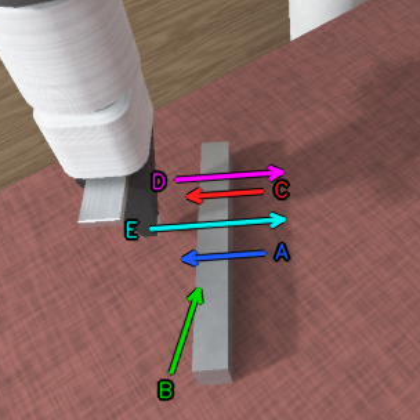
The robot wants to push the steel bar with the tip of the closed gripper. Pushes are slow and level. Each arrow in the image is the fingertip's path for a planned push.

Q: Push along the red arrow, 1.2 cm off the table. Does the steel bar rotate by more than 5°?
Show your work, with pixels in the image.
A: The push goes from [262, 191] to [188, 196].
In the image, it goes mostly left.
The center of mass is at [215, 249].
The push's line passes above the center of mass.
Pushing left, above the center of mass, turns it counterclockwise.
Answer: Yes.
